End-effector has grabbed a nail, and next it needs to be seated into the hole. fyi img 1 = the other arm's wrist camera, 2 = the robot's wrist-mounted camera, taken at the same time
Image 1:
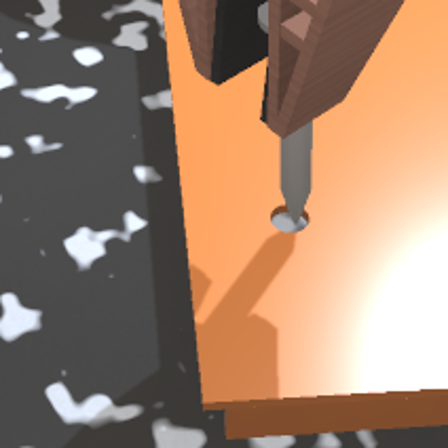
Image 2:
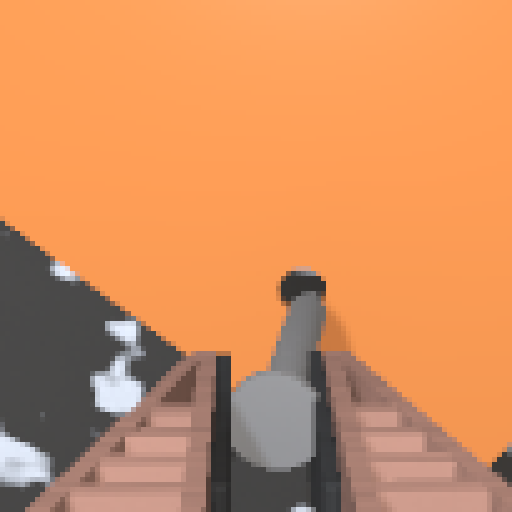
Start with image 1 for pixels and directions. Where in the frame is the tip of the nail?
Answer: (295, 222)
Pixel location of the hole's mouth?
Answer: (289, 218)
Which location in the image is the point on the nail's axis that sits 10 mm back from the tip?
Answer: (296, 169)
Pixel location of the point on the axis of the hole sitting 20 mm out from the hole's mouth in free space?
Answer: (300, 114)
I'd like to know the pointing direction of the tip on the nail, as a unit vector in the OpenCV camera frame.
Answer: [0.00, 0.67, 0.75]
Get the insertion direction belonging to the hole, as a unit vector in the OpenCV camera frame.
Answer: [-0.07, 0.61, 0.79]
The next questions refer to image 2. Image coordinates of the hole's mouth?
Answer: (302, 291)
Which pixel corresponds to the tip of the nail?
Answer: (313, 292)
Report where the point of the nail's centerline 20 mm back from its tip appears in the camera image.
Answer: (294, 358)
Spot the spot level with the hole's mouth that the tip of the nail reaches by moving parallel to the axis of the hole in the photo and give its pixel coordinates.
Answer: (313, 292)
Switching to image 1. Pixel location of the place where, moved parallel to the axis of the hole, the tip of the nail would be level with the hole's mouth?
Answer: (295, 223)
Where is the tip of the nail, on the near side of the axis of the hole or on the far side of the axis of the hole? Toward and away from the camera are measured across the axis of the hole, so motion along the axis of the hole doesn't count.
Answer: Near side
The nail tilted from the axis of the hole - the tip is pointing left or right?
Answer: Right
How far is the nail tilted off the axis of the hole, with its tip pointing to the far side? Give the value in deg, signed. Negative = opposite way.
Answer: -4
